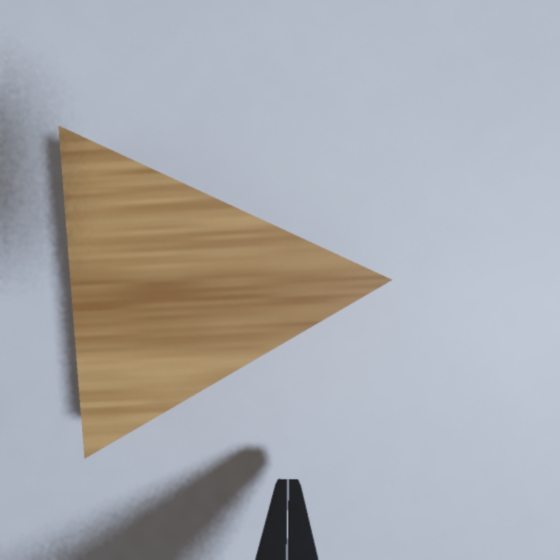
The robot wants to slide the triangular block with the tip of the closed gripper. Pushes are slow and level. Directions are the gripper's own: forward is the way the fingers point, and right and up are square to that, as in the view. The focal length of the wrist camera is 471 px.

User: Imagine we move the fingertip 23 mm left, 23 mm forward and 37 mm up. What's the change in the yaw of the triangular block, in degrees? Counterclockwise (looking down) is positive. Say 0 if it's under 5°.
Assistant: 0
